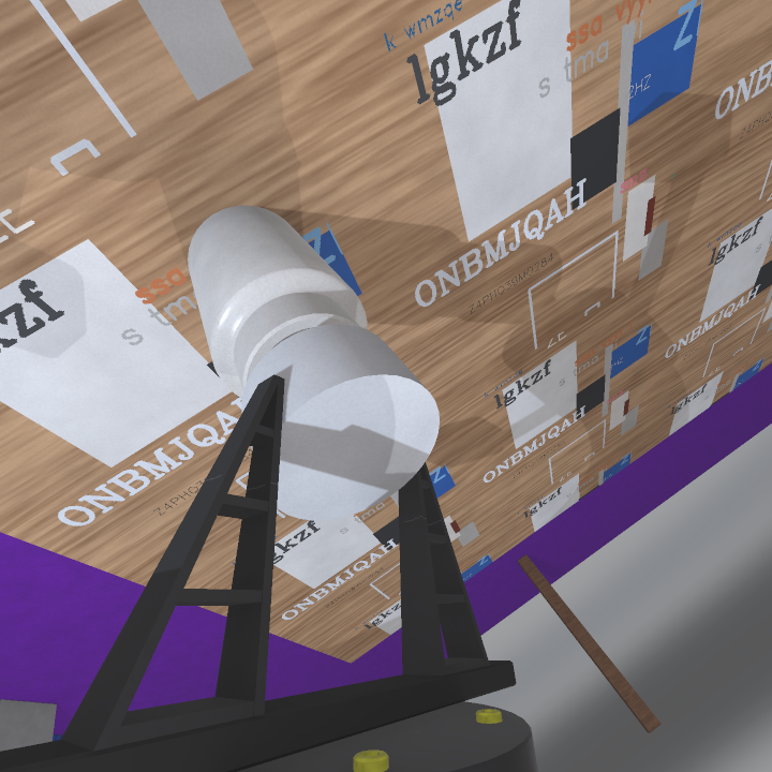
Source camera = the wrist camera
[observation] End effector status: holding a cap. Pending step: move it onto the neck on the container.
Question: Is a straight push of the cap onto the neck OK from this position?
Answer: Yes. It's lined up and straight, so push it straight on.
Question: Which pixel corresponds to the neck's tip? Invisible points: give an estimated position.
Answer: [313, 376]
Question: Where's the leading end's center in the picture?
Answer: [325, 396]
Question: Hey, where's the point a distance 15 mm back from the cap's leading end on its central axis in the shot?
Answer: [342, 427]
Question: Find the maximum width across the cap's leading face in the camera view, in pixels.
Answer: 164 px
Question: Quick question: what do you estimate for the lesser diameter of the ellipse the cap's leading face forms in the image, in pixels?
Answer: 123 px
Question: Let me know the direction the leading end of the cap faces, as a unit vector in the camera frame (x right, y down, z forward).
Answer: [-0.43, -0.55, 0.71]
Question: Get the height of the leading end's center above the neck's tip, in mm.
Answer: 12 mm
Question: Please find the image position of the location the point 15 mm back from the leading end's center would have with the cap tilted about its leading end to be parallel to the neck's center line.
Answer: [342, 427]
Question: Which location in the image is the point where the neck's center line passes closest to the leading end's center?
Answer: [325, 397]
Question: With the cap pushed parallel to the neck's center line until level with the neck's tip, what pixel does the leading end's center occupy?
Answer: [313, 375]
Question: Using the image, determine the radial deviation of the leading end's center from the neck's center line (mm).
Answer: 1 mm
